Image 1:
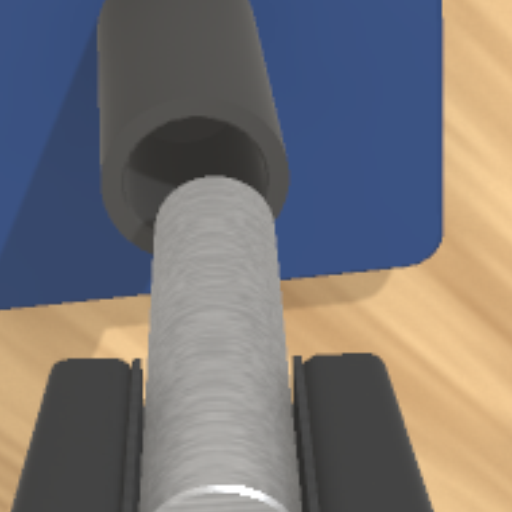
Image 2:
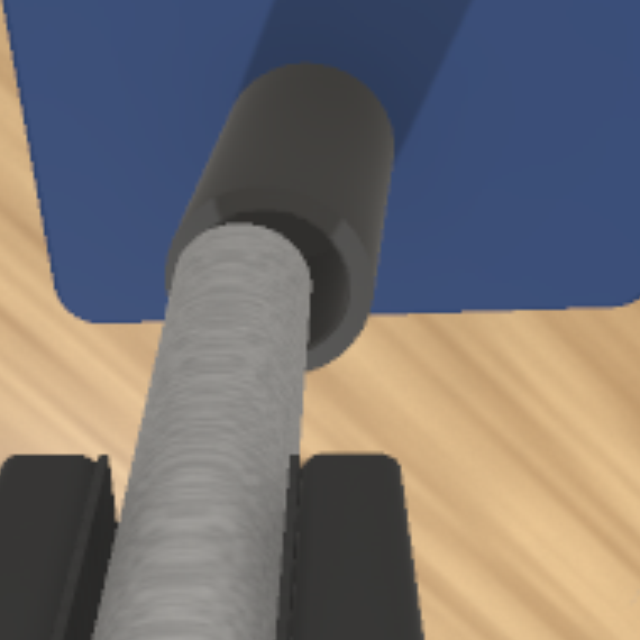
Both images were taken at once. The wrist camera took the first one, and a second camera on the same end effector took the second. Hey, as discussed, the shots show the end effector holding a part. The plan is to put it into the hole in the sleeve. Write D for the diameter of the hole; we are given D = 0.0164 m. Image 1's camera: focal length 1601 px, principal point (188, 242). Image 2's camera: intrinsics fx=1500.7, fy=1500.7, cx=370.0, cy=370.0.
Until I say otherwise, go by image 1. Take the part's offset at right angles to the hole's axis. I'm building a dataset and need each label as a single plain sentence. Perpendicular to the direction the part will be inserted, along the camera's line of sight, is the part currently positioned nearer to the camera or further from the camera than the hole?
It is positioned further from the camera.
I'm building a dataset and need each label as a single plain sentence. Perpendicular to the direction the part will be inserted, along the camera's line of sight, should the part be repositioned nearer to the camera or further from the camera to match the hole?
It should be repositioned nearer to the camera.
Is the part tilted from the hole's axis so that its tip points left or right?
right
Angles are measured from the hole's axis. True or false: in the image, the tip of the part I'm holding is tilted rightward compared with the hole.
True
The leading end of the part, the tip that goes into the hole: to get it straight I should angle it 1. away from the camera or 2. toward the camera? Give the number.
2
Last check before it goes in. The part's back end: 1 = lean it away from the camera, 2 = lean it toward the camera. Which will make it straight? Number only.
1
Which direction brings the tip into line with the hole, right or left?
left
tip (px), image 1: (214, 231)
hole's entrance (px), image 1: (195, 182)
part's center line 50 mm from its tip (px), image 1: (219, 487)
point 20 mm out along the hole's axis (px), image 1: (207, 274)
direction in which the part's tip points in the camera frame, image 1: [0.01, -0.45, 0.89]
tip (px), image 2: (242, 284)
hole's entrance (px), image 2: (268, 284)
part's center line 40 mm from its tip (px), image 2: (205, 540)
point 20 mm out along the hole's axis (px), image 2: (242, 375)
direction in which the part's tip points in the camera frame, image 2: [0.00, -0.55, 0.84]
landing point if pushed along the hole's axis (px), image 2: (251, 258)
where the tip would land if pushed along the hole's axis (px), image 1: (210, 203)
